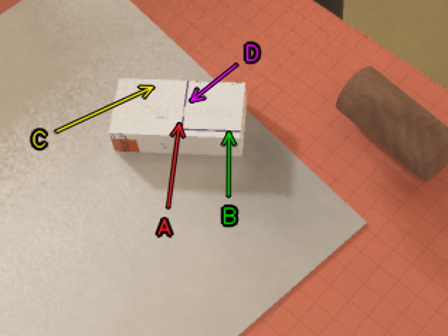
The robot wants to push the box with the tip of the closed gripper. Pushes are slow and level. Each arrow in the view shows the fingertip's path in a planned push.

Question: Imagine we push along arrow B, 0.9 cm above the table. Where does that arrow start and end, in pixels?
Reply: From (228, 195) to (228, 133)

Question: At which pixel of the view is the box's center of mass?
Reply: (179, 116)

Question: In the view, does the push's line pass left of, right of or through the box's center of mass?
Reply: Right of it

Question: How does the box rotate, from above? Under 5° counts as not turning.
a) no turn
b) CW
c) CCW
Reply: c
